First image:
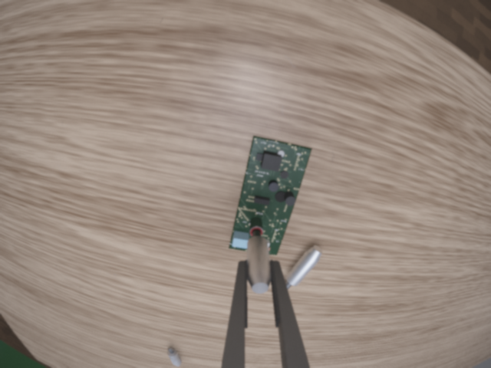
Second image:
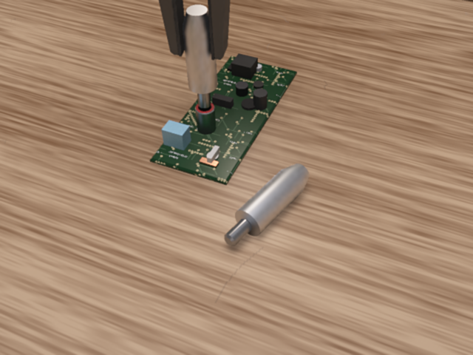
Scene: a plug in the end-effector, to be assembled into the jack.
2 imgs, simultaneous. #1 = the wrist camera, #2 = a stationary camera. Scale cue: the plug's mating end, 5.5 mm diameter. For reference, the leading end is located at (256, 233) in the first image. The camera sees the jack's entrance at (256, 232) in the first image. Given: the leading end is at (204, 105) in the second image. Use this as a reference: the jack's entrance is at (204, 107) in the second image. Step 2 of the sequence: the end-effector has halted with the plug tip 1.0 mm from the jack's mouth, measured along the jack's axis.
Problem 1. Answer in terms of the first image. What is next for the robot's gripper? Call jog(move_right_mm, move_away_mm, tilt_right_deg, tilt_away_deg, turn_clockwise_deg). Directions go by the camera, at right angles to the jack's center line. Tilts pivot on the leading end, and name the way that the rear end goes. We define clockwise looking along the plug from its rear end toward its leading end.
jog(0.0, 0.0, 0, 0, 0)
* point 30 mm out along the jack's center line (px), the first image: (258, 265)
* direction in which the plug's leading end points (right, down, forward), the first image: [0.01, -0.42, 0.91]
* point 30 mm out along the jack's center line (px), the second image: (199, 48)
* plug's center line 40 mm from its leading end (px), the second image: (197, 23)
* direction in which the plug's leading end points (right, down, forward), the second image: [0.03, 0.70, 0.72]
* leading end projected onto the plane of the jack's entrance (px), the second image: (204, 107)
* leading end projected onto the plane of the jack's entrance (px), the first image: (256, 232)
